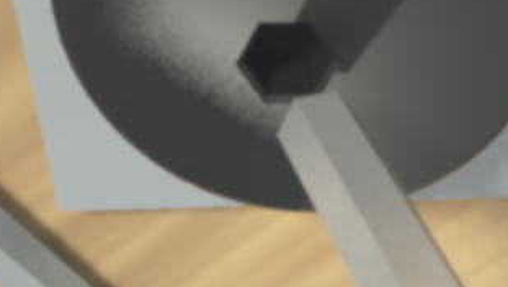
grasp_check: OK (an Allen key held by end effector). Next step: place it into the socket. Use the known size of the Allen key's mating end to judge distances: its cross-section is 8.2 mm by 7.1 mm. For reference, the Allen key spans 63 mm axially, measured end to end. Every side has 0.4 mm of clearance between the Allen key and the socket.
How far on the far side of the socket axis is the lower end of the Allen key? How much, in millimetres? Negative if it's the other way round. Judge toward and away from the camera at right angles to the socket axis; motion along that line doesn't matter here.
2
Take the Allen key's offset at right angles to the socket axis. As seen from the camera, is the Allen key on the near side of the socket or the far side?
far
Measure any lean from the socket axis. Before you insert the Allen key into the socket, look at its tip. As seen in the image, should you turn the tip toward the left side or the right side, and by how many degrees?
The right side, 16 degrees
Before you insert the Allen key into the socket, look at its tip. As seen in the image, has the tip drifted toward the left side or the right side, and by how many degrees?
The left side, 16 degrees
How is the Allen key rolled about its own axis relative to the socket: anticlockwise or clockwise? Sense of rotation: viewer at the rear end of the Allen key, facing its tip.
Anticlockwise
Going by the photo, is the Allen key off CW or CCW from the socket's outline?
It's off 2° CCW.
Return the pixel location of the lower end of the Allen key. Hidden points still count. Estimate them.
(317, 124)
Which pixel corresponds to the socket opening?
(288, 63)
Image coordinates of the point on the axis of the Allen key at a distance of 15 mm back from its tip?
(366, 208)
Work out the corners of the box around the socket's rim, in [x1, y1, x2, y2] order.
[245, 27, 330, 98]
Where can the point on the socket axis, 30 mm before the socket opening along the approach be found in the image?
(289, 240)
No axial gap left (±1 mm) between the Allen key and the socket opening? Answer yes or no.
No
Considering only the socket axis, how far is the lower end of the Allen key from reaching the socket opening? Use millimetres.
8 mm
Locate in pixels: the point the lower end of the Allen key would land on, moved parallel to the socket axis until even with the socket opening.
(315, 83)
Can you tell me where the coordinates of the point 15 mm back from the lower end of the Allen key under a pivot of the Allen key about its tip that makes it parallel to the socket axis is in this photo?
(320, 213)
